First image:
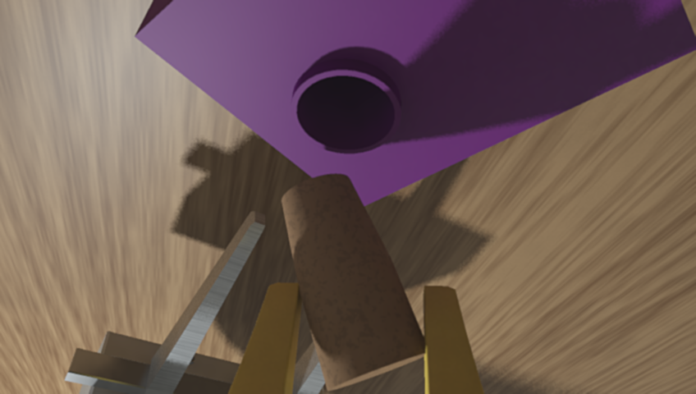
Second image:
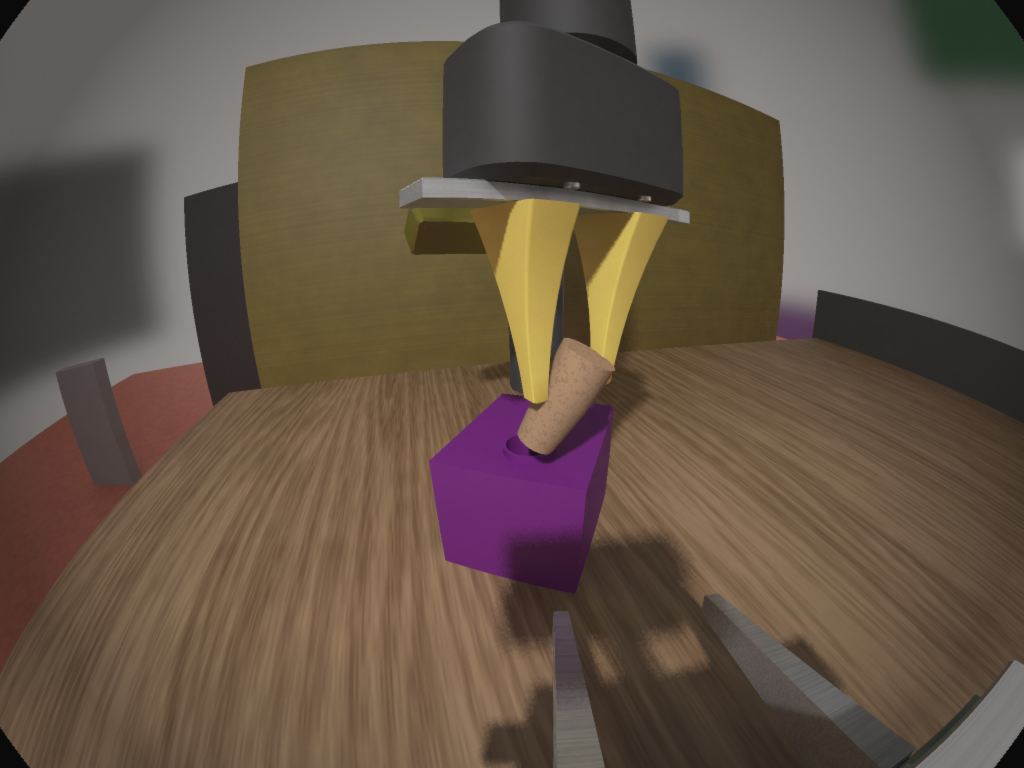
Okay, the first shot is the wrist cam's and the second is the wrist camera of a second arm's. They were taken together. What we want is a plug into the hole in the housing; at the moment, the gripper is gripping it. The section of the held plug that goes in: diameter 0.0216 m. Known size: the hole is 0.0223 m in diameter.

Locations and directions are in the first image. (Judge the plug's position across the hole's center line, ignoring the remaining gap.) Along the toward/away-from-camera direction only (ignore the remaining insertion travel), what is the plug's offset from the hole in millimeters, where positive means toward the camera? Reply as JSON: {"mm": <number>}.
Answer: {"mm": -16}
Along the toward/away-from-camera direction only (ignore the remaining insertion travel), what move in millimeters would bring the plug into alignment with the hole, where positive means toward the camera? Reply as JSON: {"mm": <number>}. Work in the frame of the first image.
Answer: {"mm": 16}
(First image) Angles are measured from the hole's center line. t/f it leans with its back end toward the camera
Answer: false
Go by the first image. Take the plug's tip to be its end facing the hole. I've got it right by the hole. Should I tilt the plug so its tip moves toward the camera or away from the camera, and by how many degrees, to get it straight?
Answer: Tip away from the camera, 16°
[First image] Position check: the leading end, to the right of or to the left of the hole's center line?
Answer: left
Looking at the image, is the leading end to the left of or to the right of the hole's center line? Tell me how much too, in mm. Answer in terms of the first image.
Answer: 5 mm left
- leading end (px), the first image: (316, 191)
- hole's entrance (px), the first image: (345, 115)
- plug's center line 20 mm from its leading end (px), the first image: (343, 270)
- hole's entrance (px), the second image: (529, 443)
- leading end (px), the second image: (535, 440)
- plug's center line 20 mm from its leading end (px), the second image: (559, 402)
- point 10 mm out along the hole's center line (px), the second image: (529, 424)
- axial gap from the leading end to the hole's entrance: 10 mm
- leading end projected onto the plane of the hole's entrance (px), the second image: (535, 461)
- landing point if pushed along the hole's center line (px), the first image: (320, 159)
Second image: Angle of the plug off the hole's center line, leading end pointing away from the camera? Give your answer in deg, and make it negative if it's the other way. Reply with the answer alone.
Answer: 3
